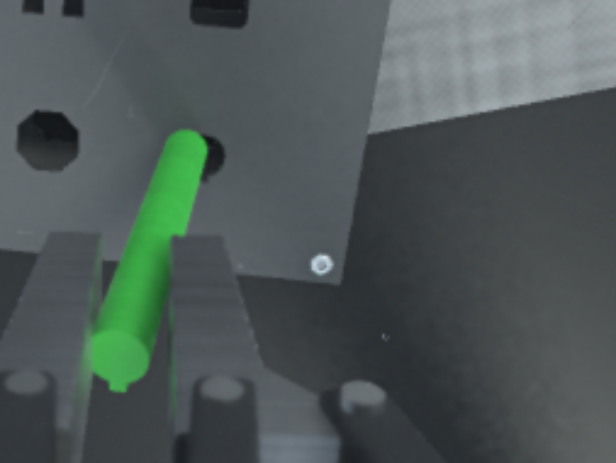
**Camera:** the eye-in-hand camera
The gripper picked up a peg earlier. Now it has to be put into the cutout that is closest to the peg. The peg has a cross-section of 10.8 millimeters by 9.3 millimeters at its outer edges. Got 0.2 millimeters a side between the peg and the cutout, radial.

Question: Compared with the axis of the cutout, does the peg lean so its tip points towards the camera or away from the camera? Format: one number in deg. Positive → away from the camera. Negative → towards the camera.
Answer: -4.6
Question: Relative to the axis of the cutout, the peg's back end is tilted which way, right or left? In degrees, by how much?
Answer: 5.8 deg left
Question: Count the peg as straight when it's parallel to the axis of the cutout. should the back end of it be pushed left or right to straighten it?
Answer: right
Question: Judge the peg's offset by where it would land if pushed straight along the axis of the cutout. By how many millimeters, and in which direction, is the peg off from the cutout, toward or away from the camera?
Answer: 2 mm toward the camera
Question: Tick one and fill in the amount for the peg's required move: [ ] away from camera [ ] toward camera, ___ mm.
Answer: Away from camera, 2 mm
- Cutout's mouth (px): (203, 156)
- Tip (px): (185, 149)
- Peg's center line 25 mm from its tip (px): (169, 200)
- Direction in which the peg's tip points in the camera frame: [0.20, -0.41, 0.89]
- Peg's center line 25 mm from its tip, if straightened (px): (182, 192)
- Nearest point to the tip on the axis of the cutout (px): (203, 160)
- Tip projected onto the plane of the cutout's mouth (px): (186, 145)
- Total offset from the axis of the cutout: 5 mm
